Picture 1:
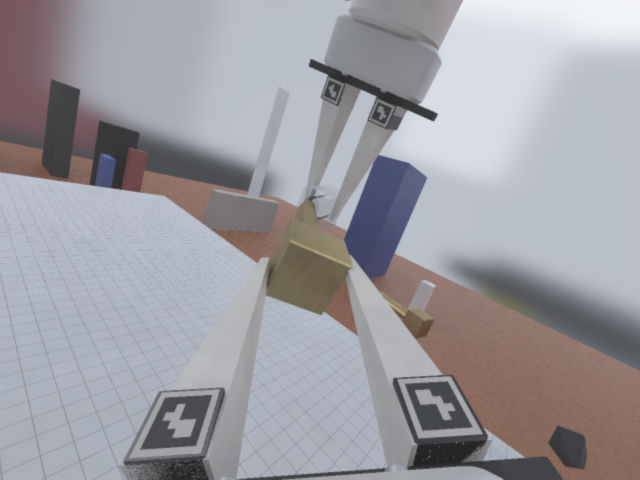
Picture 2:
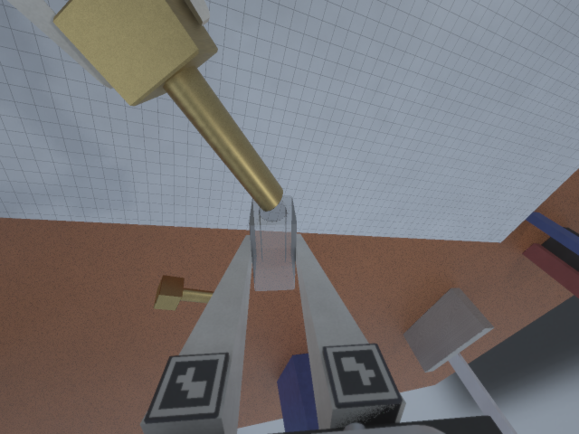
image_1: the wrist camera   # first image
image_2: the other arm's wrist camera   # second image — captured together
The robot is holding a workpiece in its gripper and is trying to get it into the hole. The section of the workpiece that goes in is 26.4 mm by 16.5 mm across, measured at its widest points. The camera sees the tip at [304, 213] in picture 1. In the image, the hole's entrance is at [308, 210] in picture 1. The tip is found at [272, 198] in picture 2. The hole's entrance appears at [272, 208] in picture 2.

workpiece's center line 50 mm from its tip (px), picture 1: [305, 236]
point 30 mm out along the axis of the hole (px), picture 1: [291, 214]
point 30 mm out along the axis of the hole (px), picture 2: [271, 160]
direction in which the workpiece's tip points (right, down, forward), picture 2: [0.52, 0.69, 0.50]
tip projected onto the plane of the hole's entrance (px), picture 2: [272, 206]
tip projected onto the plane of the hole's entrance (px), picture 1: [307, 212]
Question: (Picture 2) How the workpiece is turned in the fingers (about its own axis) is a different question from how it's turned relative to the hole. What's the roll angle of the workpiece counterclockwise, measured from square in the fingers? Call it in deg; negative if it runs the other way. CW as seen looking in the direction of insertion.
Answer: -27
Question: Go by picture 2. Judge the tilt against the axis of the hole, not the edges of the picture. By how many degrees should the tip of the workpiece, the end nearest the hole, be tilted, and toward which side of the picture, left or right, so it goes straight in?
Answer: 32° to the left
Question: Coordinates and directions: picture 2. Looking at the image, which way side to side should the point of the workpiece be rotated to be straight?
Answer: Left
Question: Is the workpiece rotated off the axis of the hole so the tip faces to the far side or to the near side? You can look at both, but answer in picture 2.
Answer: far side
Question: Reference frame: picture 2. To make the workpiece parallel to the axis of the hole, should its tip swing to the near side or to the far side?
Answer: near side
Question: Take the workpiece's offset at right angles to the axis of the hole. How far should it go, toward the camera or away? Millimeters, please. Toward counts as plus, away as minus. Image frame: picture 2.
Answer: +3 mm
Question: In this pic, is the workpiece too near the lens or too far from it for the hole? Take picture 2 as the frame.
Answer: Too far
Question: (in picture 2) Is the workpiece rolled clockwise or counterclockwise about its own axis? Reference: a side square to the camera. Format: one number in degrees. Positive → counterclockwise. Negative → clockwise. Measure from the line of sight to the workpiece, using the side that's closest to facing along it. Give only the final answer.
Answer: -19
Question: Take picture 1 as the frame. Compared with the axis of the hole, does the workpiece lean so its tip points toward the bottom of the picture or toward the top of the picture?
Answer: up
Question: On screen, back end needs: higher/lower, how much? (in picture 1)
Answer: Higher, 19°
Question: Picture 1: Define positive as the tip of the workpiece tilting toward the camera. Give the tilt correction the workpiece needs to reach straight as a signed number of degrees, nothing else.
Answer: 27
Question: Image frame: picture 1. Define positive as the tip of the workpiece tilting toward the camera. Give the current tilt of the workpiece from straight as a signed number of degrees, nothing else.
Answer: -27
